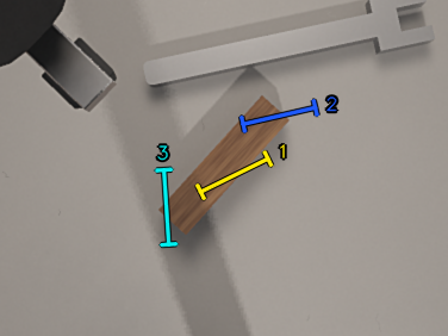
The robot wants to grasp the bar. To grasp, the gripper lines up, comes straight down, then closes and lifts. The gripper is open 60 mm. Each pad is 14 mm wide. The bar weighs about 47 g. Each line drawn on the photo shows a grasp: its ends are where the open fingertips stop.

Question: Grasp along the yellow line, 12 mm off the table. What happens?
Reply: A finger hits the bar on the way in.
